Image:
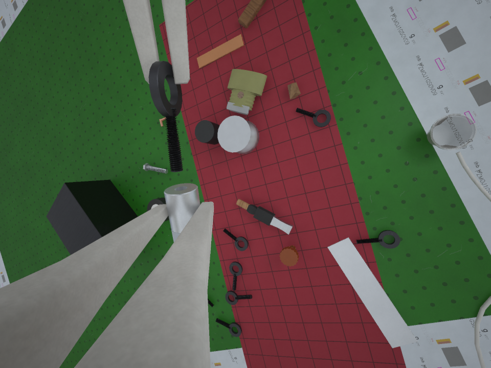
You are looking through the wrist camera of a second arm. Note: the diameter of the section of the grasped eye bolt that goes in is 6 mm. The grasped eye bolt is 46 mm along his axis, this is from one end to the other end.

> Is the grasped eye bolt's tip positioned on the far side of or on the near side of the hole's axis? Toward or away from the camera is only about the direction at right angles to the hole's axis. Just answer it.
Near side
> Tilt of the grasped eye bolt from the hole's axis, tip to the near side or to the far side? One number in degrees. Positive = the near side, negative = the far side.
2
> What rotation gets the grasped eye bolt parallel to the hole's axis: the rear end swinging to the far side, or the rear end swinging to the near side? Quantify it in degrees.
2° to the near side
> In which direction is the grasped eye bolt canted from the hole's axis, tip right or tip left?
Left
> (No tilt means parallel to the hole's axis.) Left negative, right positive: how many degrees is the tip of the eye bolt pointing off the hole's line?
-3°
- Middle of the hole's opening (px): [180, 188]
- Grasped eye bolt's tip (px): [176, 170]
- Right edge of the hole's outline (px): [187, 187]
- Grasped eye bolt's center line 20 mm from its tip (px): [171, 127]
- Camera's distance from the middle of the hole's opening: 11.3 cm
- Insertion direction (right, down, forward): [0.07, 0.95, 0.32]
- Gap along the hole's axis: 10.4 mm
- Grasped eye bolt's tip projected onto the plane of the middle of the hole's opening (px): [180, 191]
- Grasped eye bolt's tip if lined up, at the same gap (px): [177, 168]
